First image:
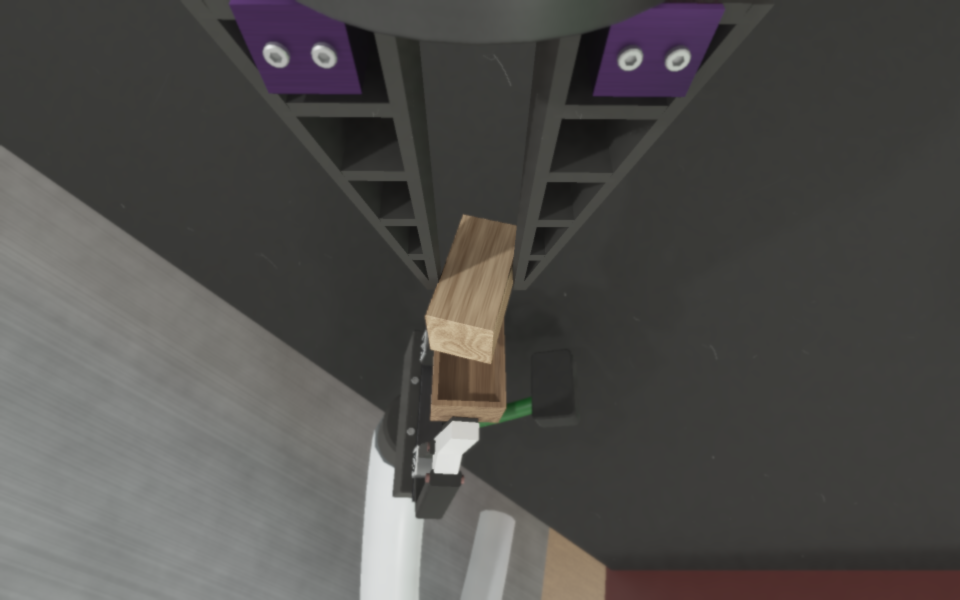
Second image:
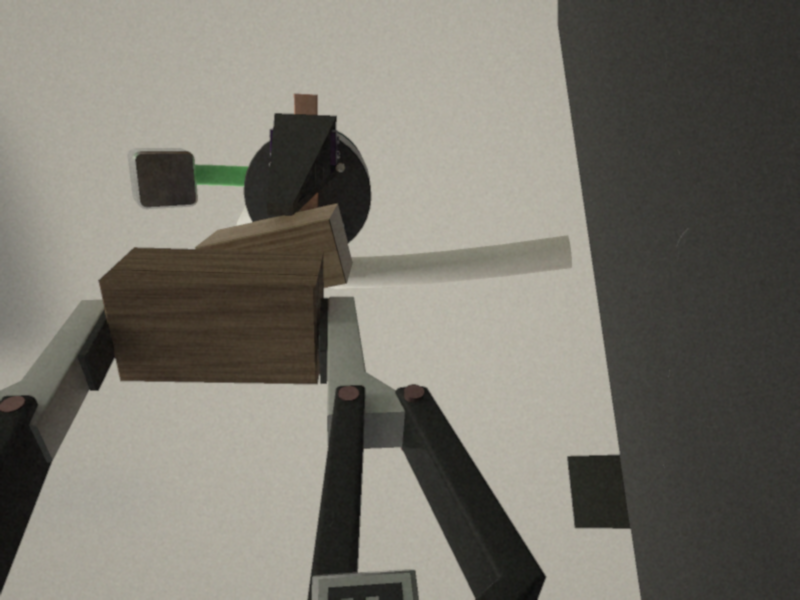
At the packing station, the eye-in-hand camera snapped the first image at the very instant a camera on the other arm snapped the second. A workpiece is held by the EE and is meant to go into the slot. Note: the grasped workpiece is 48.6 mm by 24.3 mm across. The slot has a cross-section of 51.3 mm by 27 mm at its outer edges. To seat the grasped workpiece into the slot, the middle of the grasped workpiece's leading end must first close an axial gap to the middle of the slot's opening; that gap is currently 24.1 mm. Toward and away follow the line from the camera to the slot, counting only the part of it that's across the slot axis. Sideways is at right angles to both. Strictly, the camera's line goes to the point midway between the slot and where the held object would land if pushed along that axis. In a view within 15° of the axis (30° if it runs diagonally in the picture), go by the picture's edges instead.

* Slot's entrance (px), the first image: [469, 345]
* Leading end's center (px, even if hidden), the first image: [476, 305]
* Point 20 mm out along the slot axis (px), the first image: [474, 326]
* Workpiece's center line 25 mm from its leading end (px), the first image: [477, 270]
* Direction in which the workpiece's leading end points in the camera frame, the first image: [-0.01, 0.53, 0.85]
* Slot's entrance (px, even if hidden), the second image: [234, 297]
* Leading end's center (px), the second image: [271, 266]
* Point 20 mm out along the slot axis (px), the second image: [247, 271]
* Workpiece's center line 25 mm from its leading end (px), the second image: [285, 247]
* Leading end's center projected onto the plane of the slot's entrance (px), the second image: [258, 296]
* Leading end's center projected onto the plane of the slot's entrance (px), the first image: [471, 330]
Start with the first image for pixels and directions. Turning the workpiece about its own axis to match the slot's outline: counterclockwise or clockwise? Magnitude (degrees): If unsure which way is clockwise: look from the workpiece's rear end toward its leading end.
Counterclockwise, 15°
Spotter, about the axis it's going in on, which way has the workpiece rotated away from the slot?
Clockwise
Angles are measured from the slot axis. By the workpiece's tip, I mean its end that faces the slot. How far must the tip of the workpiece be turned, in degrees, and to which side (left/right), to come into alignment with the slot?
6 degrees, left
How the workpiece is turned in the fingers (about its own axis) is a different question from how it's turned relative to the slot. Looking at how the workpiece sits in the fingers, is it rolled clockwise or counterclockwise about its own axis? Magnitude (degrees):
Clockwise, 15°
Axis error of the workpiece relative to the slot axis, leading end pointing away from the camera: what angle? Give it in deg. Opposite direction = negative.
-1
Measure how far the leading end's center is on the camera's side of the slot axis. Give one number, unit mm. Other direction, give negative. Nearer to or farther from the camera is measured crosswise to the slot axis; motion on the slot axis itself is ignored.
-7.5
